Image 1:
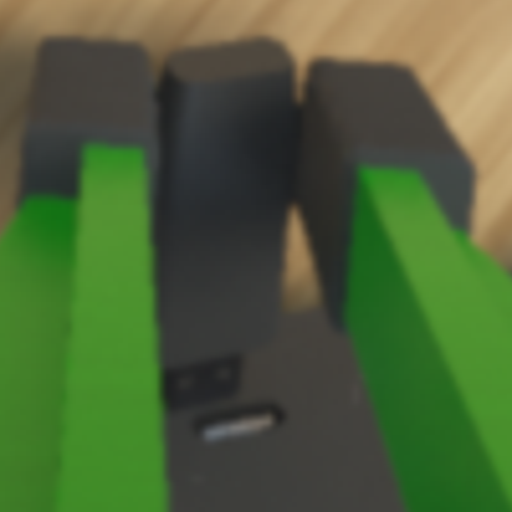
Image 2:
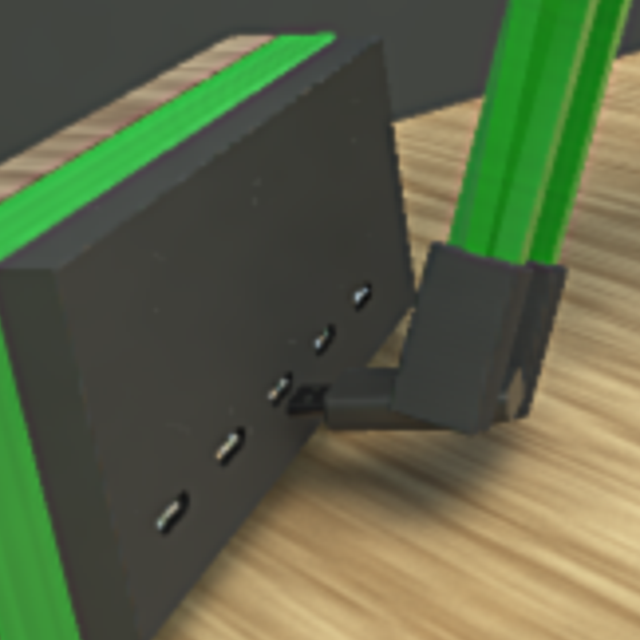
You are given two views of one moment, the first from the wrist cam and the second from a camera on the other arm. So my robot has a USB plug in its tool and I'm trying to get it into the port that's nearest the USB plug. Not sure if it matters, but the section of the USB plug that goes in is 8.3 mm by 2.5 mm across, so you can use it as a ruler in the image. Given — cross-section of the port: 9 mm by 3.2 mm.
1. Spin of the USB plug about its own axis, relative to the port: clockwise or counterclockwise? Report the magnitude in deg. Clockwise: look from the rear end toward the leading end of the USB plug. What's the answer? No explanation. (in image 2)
0°
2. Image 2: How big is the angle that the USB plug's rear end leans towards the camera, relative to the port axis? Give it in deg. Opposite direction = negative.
-1
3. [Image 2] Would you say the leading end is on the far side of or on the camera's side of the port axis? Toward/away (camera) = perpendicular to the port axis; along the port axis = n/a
Far side
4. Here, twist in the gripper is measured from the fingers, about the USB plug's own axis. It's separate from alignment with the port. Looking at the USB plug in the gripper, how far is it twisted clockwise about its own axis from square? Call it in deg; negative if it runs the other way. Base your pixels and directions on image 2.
-21
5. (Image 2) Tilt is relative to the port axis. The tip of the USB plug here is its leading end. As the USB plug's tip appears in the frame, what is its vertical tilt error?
Tip tilted down
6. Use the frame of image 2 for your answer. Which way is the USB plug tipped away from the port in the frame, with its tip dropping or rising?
dropping
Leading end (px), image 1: (196, 397)
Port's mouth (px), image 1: (239, 420)
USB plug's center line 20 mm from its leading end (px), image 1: (215, 213)
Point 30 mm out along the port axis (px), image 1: (278, 129)
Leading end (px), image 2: (294, 401)
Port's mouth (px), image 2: (282, 389)
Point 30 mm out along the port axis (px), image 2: (469, 391)
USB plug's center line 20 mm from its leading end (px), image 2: (417, 397)
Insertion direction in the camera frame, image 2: [-0.99, -0.01, 0.15]
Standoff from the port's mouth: 0.3 mm
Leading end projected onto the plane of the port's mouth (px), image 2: (292, 401)
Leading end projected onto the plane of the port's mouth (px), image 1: (196, 400)
